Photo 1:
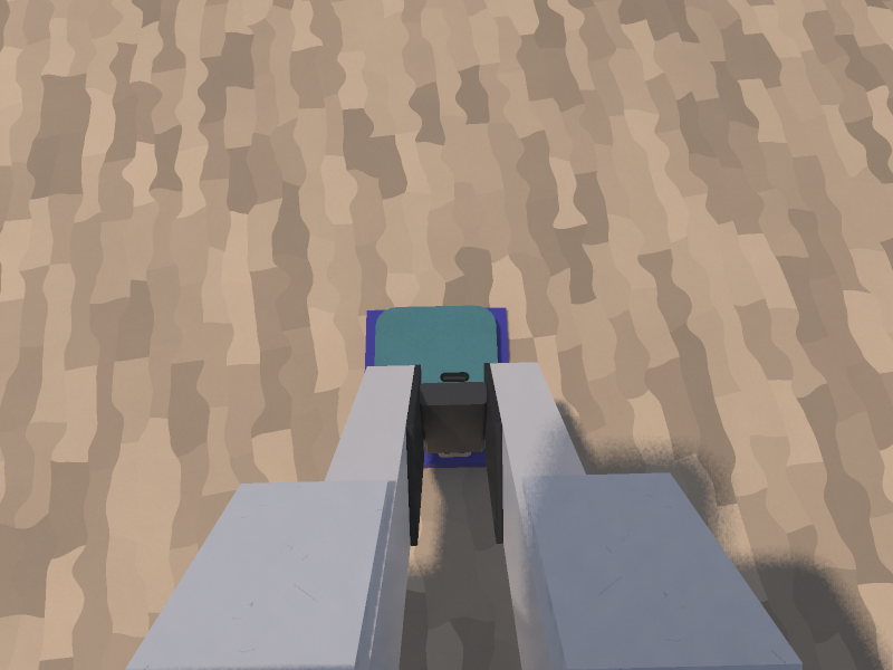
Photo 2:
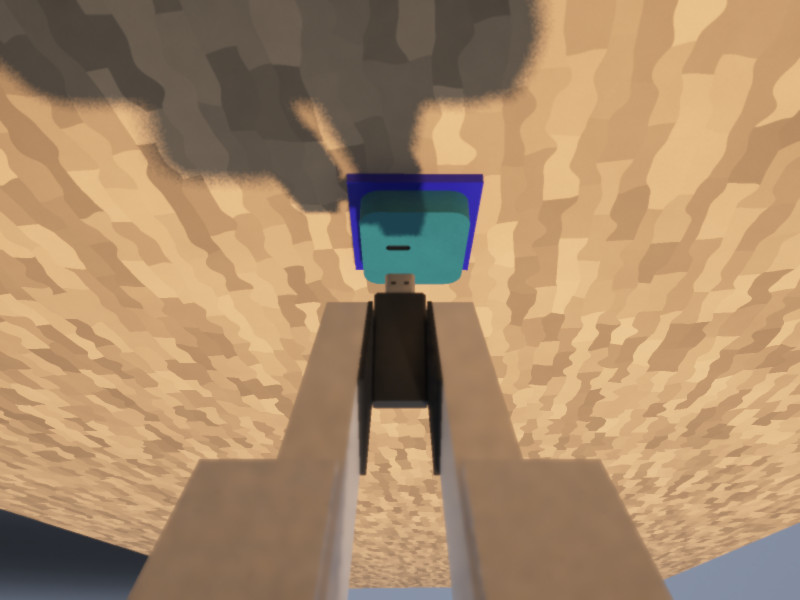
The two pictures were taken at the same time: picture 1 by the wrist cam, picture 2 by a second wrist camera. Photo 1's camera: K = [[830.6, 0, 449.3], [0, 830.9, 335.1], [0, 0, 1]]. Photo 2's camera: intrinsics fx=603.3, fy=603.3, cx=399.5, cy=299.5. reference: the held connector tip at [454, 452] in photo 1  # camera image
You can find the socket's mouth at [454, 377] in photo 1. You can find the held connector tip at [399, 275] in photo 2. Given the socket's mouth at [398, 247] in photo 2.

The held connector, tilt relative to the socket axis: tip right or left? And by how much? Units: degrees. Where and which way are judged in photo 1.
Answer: 0.0 degrees

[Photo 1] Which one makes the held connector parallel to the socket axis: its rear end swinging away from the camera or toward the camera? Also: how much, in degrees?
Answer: 0.0 degrees

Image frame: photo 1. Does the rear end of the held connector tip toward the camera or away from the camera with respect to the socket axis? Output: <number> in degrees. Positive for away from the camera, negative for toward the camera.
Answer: 0.0

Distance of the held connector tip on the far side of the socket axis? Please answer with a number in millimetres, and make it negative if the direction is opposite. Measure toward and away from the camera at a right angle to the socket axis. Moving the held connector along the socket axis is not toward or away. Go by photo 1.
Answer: -35.3

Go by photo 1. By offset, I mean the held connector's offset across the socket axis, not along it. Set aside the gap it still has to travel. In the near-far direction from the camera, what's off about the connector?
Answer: It's too near the camera.

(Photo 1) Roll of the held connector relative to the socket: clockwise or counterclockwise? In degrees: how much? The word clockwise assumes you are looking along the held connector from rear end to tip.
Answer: Counterclockwise, 0.3 degrees

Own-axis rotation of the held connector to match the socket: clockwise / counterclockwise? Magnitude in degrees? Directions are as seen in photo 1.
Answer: Clockwise, 0.3 degrees
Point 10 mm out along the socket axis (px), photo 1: [454, 363]
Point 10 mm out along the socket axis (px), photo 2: [398, 271]
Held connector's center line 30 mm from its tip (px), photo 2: [399, 373]
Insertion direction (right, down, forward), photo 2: [0.00, -0.86, 0.51]
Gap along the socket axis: 34.9 mm
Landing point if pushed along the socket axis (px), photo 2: [399, 181]
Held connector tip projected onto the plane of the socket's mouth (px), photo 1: [455, 491]

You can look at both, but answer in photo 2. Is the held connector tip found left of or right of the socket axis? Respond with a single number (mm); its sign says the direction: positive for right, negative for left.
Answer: +0.6
